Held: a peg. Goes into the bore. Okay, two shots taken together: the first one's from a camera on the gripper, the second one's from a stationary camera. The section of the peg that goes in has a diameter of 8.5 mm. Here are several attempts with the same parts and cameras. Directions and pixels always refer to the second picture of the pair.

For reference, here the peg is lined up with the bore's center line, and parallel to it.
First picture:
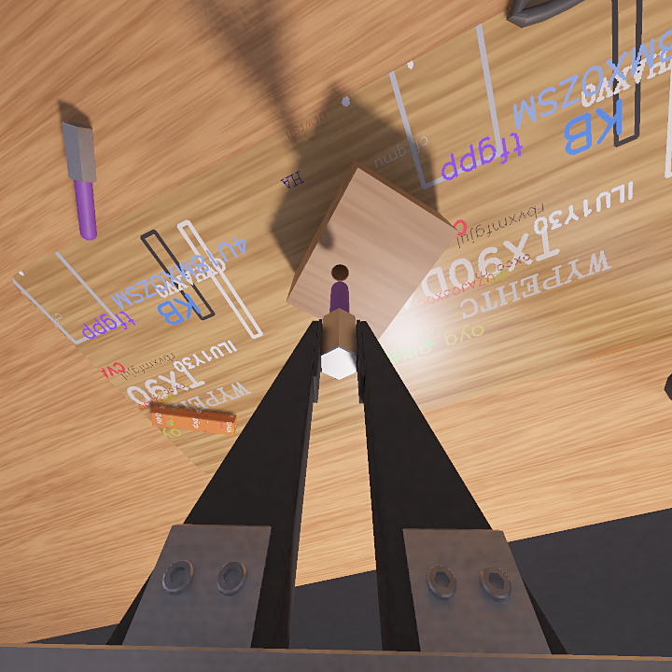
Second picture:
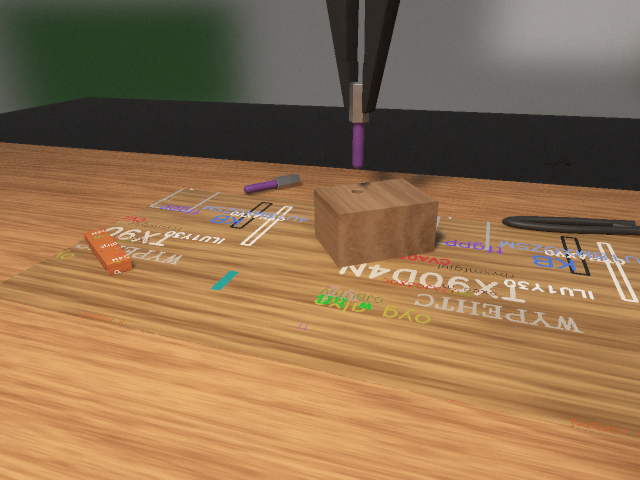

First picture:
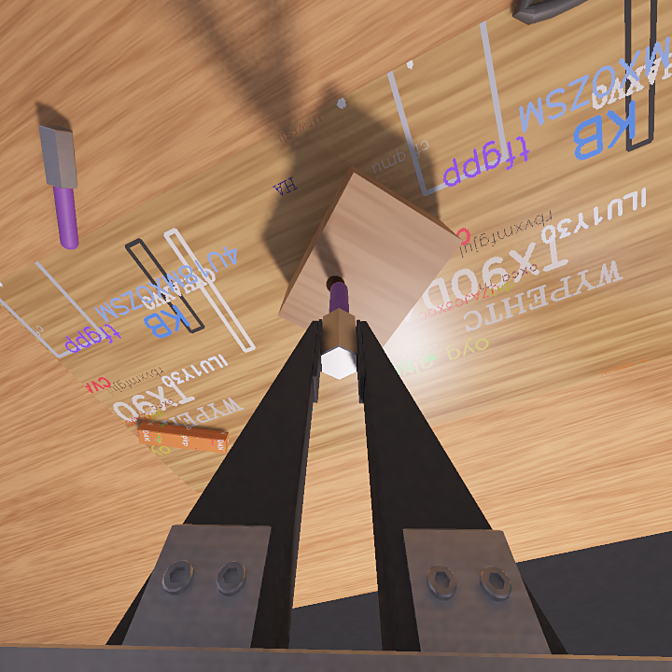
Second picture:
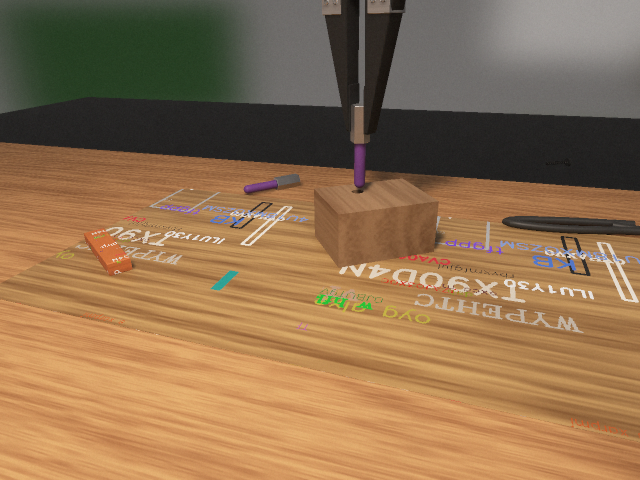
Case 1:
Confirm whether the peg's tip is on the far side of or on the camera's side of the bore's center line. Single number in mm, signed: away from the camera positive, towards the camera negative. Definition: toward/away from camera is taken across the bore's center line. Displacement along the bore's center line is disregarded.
-1.1

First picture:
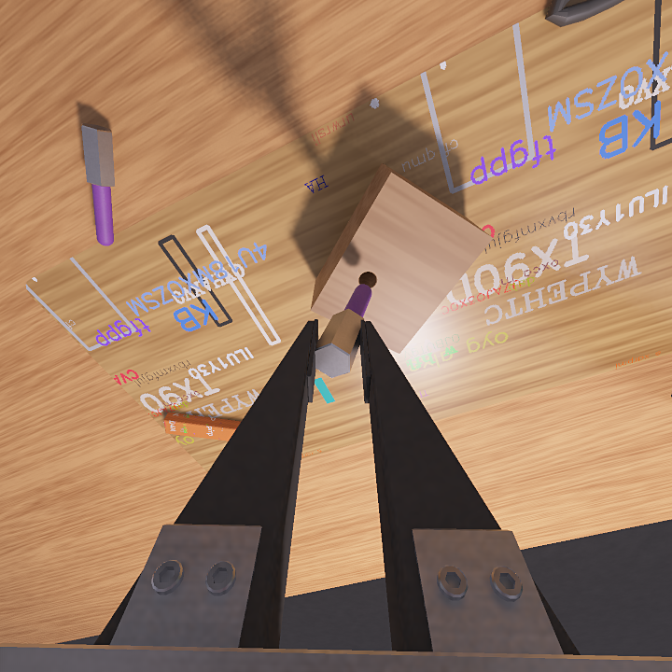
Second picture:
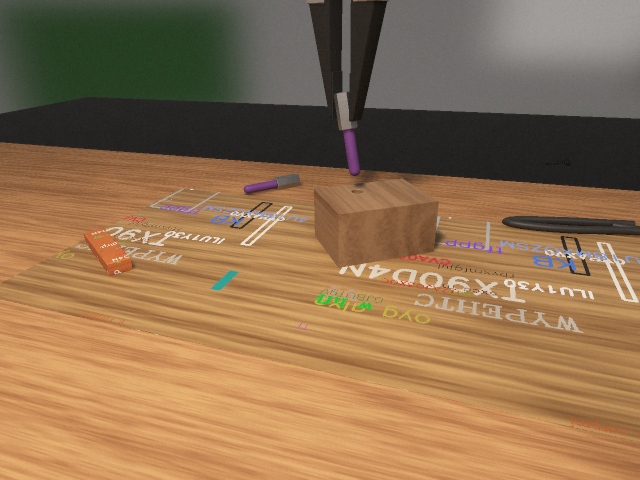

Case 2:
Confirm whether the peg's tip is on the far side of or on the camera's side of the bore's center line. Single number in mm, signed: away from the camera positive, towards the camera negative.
1.5
